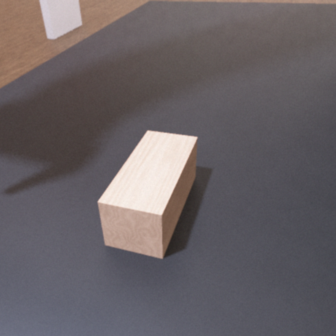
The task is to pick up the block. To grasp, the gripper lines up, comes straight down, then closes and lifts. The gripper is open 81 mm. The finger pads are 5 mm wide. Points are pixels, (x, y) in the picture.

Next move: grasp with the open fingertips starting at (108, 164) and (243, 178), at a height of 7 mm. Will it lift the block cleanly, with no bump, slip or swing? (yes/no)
yes
